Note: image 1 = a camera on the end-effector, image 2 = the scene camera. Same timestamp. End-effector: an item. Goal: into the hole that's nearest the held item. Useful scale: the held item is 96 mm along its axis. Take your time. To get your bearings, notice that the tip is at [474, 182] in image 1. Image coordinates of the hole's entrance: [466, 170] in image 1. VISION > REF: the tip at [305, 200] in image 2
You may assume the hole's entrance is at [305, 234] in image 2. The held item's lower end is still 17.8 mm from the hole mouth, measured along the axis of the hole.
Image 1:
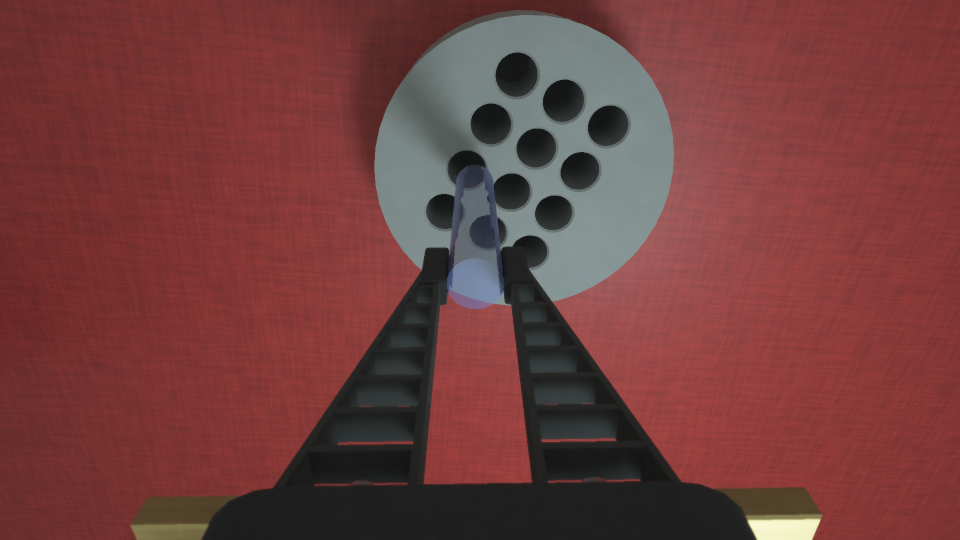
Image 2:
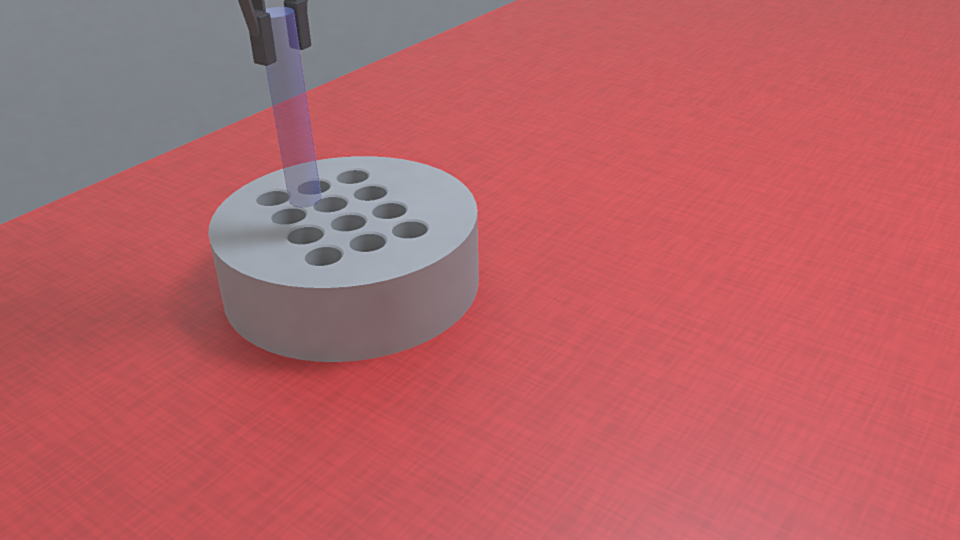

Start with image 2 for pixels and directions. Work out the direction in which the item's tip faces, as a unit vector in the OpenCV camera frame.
[0.04, 0.84, 0.53]
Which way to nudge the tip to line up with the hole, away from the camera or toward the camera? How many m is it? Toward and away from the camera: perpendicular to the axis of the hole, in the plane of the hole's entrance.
Toward, 0.0026 m
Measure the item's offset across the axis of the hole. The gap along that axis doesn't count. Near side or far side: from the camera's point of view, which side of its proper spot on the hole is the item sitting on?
Far side
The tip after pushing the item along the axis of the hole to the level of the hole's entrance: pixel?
[309, 231]
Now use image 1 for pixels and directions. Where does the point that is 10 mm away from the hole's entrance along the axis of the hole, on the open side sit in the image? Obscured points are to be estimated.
[466, 177]
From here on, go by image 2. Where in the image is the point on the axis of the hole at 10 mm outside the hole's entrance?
[302, 217]
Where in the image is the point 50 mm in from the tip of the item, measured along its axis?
[290, 107]
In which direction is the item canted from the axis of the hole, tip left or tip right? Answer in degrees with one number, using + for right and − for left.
1
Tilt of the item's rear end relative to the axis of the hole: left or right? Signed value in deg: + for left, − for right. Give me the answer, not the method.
1
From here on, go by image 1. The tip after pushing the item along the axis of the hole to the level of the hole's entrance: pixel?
[474, 170]
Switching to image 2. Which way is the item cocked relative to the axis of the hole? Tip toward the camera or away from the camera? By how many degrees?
Toward, 1°
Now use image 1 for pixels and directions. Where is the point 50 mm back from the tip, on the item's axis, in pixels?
[475, 224]
